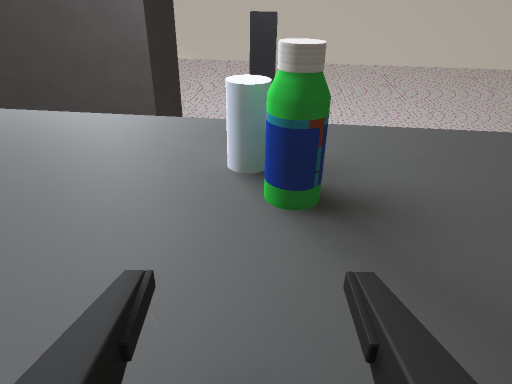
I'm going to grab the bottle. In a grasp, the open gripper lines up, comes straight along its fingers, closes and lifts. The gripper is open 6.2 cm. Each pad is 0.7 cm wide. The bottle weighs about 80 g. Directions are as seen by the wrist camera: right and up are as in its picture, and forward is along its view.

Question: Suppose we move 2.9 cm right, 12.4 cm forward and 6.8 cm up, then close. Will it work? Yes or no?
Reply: Yes

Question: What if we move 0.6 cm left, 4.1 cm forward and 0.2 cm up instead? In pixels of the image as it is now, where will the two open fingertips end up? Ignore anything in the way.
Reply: (167, 251) and (308, 252)

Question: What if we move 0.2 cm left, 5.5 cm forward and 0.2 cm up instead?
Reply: (182, 246) and (312, 248)

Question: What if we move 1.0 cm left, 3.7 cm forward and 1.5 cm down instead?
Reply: (155, 293) and (300, 294)

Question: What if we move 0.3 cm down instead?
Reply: (154, 286) and (344, 288)

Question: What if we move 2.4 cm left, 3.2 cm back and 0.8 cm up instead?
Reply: (20, 275) and (278, 277)

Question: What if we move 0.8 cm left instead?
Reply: (131, 277) and (320, 279)

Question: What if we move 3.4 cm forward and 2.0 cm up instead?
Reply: (177, 211) and (324, 212)

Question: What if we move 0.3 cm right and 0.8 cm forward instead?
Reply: (168, 272) and (346, 273)
